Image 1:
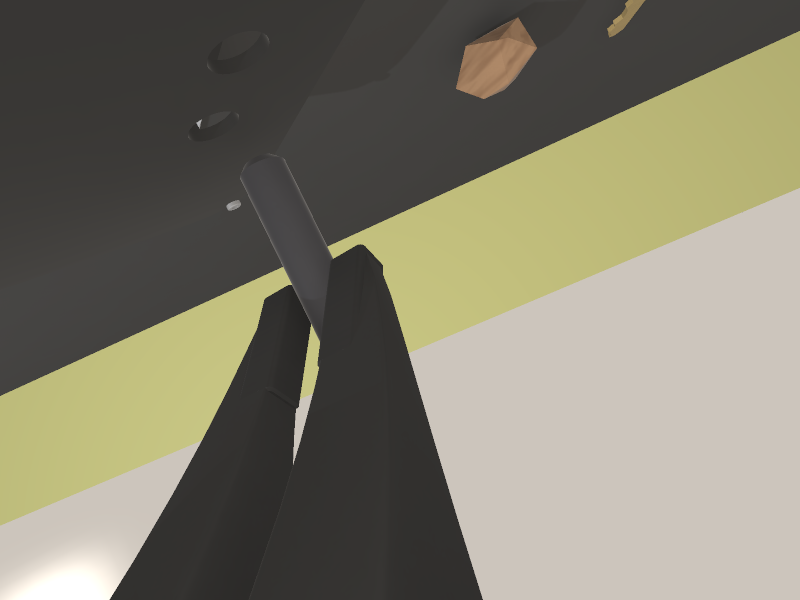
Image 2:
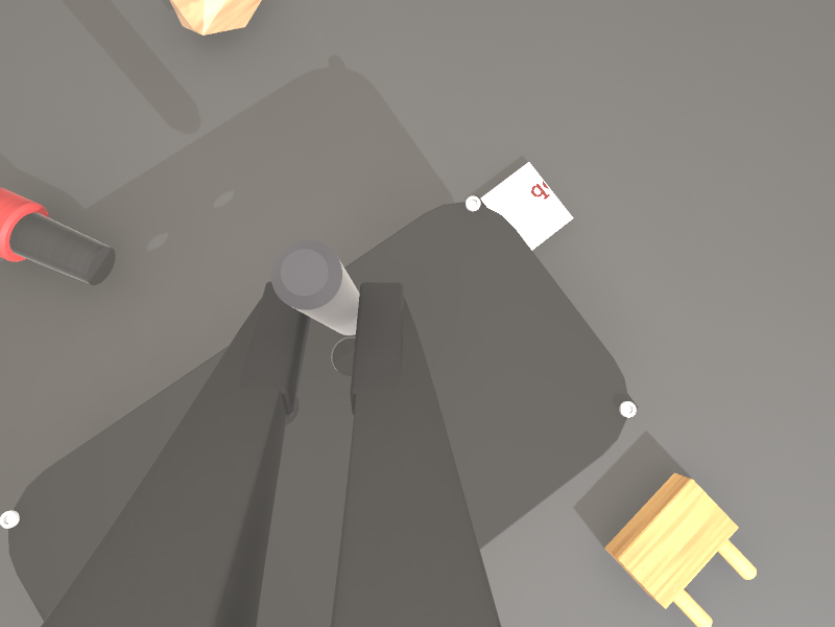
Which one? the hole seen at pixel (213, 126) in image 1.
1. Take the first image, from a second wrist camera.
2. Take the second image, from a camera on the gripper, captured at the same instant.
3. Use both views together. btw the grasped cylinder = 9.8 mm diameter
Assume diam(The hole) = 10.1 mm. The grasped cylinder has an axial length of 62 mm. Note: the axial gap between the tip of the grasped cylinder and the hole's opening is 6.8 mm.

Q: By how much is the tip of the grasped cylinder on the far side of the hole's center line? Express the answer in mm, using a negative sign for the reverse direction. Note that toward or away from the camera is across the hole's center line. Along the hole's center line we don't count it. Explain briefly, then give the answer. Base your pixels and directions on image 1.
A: Tip at (259, 162), hole at (213, 126)
Gap along the axis ≈ 6.8 mm
Pushed straight in, it lands at (243, 132)
Its miss has a component of 17.3 px to the far side
Scale that way ≈ 2.1 px/mm
Offset = 17.3 / 2.1 = 8.2 mm
Final answer: 8.2
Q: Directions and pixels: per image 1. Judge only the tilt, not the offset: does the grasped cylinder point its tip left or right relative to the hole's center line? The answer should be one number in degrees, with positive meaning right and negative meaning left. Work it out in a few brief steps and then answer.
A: Tip at (259, 162)
30 mm back along its center line: (323, 293)
If it were straight, that would be at (328, 292)
The difference has a component of 5.0 px left
At about 4.92 px/mm, that's 5.0 / 4.92 = 1.0 mm
Its tail end leans asin(1.0 / 30) = 2° that way, so its tip points right
Final answer: 2
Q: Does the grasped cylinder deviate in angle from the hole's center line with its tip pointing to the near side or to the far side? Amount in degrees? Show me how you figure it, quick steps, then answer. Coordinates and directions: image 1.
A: If it were straight, the grasped cylinder would be seen about 72° from end-on
It's seen about 69° from end-on
Its tail end leans 72 - 69 = 3° to the near side, so its tip points to the far side
Final answer: Far side, 3 degrees
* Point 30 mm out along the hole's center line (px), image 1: (289, 269)
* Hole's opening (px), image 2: (350, 356)
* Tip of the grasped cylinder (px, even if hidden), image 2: (350, 316)
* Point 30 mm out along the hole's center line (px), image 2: (336, 343)
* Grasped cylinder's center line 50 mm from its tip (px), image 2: (318, 285)
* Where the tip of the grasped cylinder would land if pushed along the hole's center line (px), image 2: (352, 320)
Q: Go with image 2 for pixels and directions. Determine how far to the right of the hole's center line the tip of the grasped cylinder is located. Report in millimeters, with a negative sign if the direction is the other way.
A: 0.3
